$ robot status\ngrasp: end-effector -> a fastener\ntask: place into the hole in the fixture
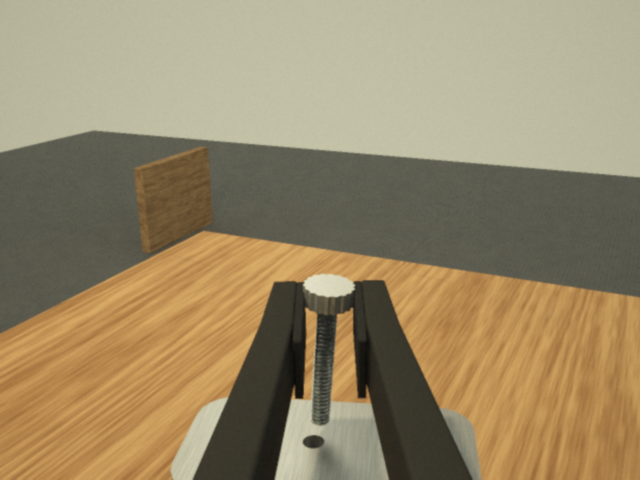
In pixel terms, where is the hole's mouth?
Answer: (313, 441)

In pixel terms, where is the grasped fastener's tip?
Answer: (319, 420)

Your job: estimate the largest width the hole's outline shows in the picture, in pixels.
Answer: 22

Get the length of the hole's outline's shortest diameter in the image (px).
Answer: 13

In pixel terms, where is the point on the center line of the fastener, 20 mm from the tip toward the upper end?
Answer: (323, 363)

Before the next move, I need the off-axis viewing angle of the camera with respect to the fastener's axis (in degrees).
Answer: 53

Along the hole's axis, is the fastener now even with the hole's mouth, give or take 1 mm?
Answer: No

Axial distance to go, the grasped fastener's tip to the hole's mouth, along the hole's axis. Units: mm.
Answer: 5.7 mm

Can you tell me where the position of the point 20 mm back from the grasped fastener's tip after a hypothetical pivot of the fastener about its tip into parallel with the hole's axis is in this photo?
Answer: (318, 361)

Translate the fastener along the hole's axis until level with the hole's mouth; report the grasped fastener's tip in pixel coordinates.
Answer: (320, 436)

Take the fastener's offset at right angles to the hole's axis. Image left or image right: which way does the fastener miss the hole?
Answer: Image right

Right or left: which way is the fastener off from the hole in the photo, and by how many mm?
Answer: Right, 2.0 mm

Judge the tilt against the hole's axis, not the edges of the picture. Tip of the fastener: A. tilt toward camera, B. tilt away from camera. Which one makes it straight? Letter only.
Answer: A

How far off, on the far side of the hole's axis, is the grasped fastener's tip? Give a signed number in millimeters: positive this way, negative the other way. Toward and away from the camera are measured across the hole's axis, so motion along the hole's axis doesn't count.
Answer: 2.6

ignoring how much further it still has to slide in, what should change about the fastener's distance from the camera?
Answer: make it closer

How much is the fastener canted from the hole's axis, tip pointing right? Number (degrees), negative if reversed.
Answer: -4

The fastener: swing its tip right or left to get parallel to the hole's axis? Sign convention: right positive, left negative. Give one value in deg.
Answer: 4
